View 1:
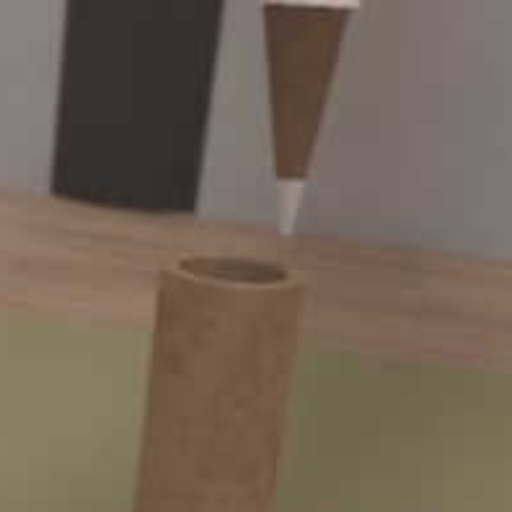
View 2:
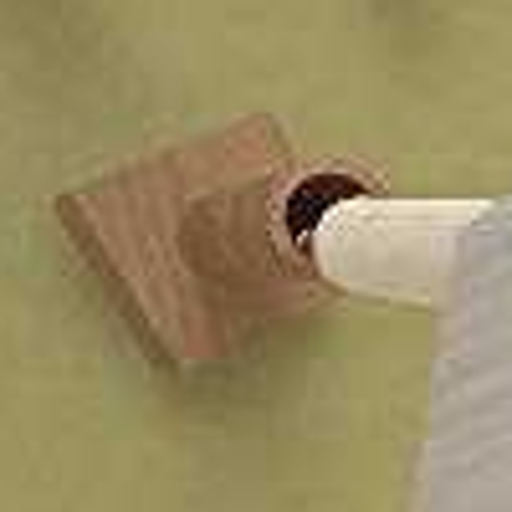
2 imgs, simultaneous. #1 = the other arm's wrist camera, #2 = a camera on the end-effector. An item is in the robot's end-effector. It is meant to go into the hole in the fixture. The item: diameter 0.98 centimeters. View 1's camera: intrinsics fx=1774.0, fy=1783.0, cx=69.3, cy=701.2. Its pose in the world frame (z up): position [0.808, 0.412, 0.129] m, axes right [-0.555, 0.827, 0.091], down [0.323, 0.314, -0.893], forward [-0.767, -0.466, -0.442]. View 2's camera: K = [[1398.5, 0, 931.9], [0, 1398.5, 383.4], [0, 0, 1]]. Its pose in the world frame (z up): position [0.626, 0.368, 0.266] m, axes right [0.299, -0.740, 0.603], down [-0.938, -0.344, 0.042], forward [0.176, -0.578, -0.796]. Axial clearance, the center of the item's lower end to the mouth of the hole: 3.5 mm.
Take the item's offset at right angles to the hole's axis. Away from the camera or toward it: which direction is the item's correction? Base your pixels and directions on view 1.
Toward the camera.
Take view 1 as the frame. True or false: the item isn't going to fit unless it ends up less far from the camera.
True
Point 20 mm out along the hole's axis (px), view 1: [261, 53]
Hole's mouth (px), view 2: [333, 218]
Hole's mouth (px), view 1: [233, 270]
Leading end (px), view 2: [301, 239]
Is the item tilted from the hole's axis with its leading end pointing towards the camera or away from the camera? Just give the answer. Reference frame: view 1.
Towards
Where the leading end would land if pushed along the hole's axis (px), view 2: [294, 240]
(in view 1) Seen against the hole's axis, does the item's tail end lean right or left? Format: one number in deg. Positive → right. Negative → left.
-3
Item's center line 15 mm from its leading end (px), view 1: [300, 71]
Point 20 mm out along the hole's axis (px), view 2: [382, 208]
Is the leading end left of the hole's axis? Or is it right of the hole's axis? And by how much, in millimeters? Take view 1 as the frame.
Right, 5 mm
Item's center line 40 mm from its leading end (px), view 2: [432, 252]
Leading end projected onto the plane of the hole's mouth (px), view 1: [280, 270]
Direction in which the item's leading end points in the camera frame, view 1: [-0.05, 0.93, 0.37]
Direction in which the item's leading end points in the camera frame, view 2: [-0.65, -0.11, 0.76]
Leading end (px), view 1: [285, 235]
